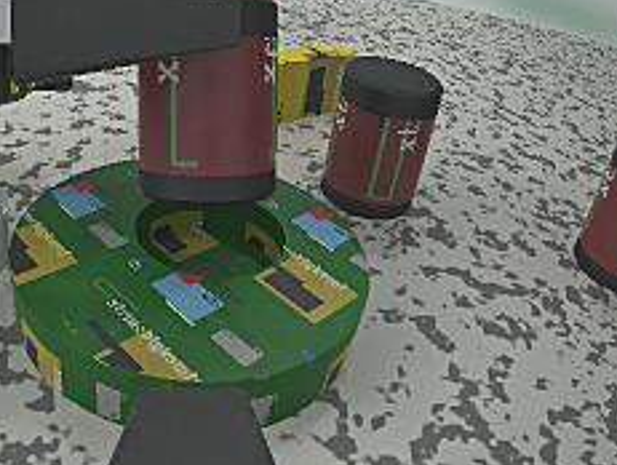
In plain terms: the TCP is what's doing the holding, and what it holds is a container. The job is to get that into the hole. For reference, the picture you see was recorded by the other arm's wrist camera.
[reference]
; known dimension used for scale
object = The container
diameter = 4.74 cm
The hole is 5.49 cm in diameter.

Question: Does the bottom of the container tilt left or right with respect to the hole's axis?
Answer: Right
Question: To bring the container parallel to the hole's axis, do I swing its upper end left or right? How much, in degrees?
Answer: 6 degrees right
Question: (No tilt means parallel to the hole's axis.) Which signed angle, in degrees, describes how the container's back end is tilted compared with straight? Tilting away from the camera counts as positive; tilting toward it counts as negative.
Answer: +20°
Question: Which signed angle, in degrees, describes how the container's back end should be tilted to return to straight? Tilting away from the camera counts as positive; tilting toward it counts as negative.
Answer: -20°
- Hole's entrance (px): [210, 229]
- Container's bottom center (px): [207, 193]
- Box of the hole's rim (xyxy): [134, 190, 285, 278]
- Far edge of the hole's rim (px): [215, 190]
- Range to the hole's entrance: 22.8 cm
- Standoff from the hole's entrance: 15.4 mm
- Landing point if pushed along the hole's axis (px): [203, 229]
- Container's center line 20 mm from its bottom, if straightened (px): [213, 142]
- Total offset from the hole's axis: 2.7 mm
